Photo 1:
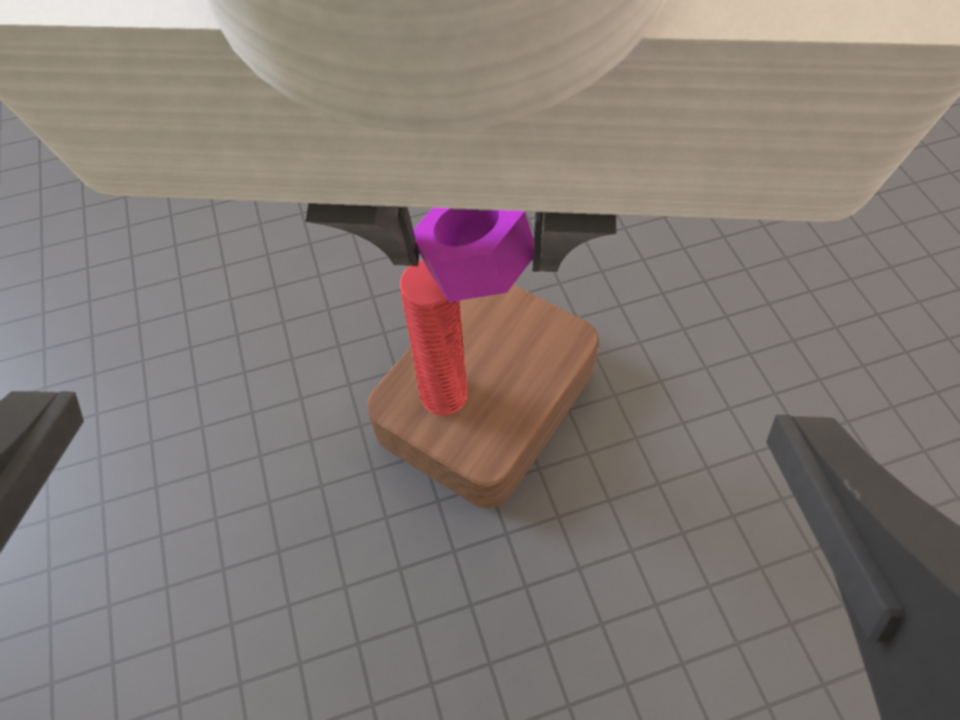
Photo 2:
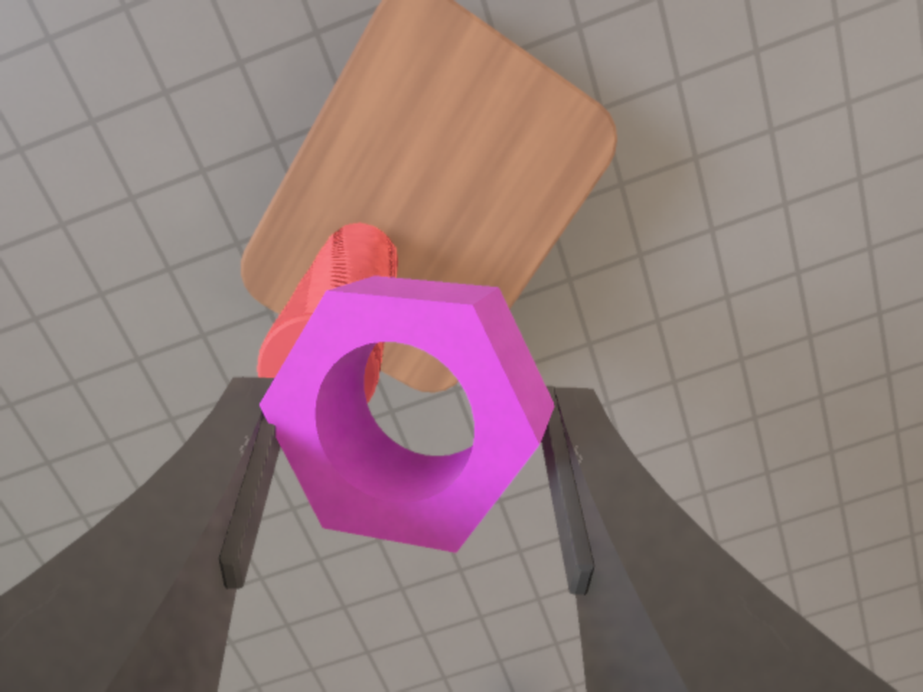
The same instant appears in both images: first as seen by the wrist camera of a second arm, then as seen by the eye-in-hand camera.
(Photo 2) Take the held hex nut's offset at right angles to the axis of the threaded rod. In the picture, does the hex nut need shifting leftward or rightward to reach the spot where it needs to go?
It needs shifting leftward.
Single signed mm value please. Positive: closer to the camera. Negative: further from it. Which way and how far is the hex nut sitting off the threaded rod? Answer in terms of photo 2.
4
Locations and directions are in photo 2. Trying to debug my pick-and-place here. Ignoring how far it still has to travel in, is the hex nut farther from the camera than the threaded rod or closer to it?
Closer
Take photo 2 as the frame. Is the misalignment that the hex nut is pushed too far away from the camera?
No
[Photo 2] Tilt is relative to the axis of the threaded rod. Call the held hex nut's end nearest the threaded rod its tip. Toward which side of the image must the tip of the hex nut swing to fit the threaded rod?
Left
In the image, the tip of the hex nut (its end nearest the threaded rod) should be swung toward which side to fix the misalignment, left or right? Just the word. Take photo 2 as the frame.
left
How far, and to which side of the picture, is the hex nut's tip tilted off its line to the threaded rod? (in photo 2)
18° to the right
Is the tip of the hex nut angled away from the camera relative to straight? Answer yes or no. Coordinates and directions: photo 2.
yes
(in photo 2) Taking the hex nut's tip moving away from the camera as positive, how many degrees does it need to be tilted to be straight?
-5°
